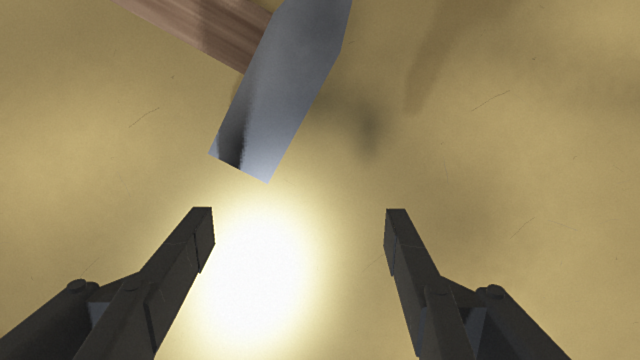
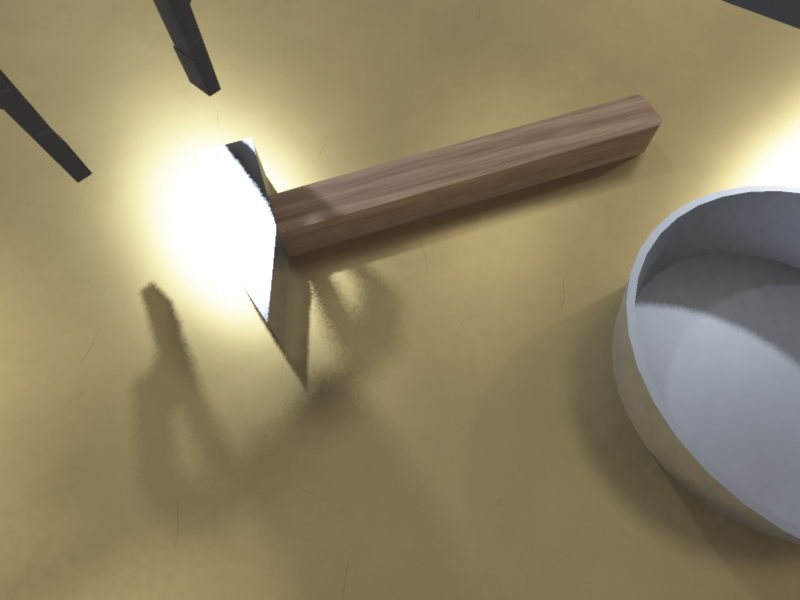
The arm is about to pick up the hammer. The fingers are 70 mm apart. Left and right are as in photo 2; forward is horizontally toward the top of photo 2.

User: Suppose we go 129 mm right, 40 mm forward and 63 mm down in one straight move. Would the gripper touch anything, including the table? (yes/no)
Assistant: yes
